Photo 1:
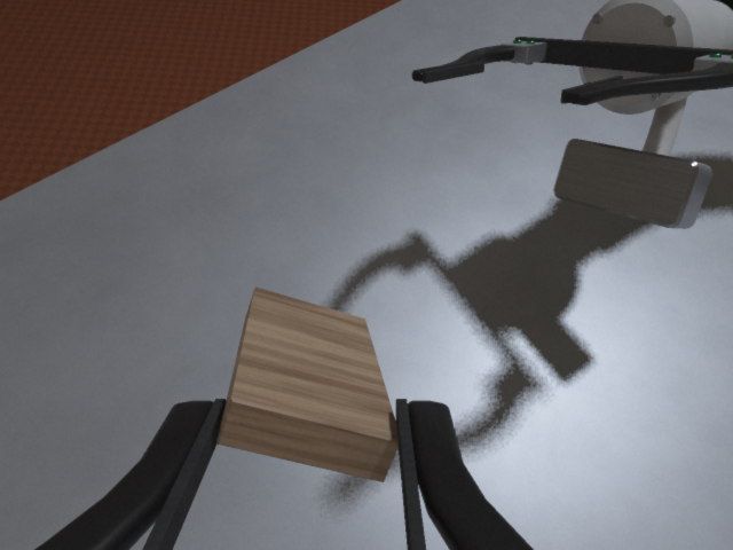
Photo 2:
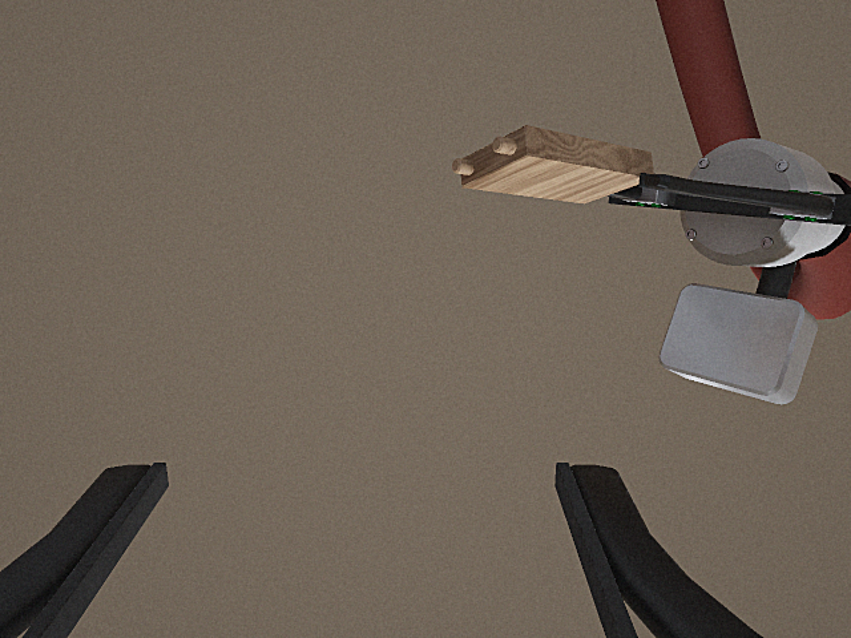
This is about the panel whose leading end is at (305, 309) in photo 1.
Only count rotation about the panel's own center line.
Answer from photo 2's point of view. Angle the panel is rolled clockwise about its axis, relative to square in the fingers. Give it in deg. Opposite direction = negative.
-20
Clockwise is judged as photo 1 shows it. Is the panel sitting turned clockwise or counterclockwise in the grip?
clockwise
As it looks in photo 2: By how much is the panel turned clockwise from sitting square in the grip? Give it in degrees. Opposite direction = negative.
-20
